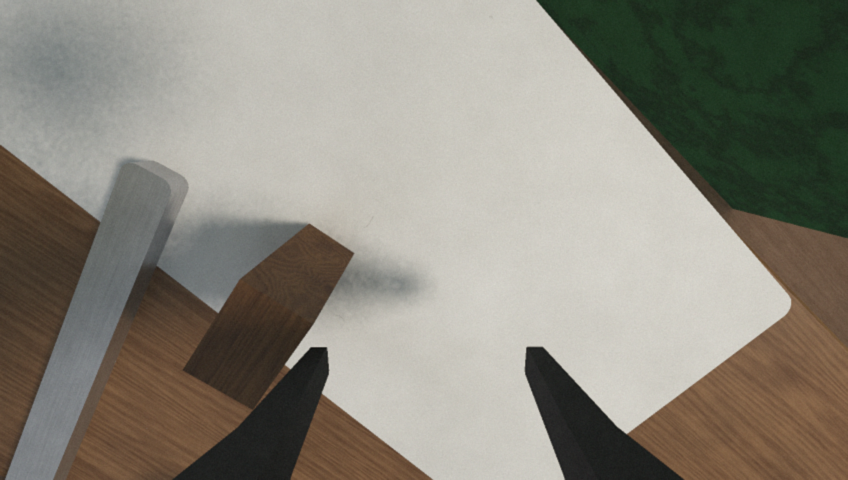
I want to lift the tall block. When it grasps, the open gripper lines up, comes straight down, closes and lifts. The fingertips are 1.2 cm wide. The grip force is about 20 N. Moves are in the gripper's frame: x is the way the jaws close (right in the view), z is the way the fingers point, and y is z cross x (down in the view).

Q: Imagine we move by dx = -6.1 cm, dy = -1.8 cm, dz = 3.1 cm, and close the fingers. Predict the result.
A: It's held firmly, and lifts cleanly.

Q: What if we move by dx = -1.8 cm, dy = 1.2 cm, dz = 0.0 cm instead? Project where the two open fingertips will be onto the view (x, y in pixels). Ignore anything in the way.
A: [284, 385] and [476, 384]

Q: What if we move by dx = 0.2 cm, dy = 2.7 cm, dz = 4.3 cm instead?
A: [356, 359] and [504, 358]

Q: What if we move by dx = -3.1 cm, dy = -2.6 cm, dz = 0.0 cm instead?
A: [238, 296] and [444, 296]

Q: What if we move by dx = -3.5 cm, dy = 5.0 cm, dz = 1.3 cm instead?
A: [265, 440] and [432, 440]

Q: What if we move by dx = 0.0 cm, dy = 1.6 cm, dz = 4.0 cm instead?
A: [350, 341] and [503, 341]

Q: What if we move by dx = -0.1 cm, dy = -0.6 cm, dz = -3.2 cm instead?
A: [298, 402] and [549, 402]

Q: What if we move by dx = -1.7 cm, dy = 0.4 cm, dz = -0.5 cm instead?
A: [279, 377] and [480, 376]
